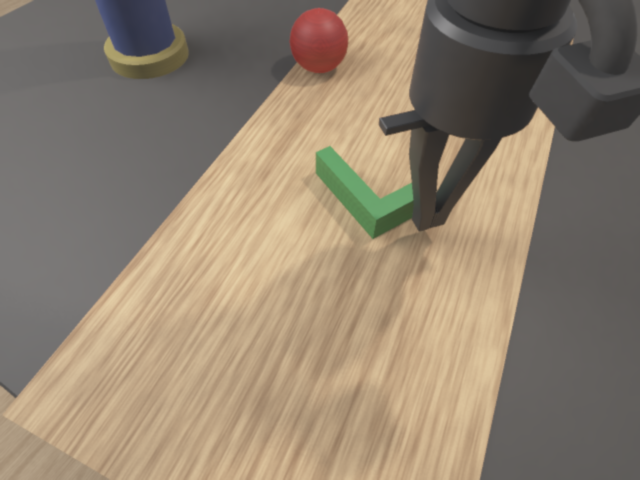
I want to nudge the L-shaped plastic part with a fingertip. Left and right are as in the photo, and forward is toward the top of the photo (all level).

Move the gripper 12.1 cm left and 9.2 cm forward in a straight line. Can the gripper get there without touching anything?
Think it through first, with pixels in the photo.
Path of the gripper's tip: (428, 221) to (281, 142)
Height above the table: 1.7 cm to 1.7 cm
After 1.0 cm, a finger hits the L-shaped plastic part at (401, 206).
Answer: No.
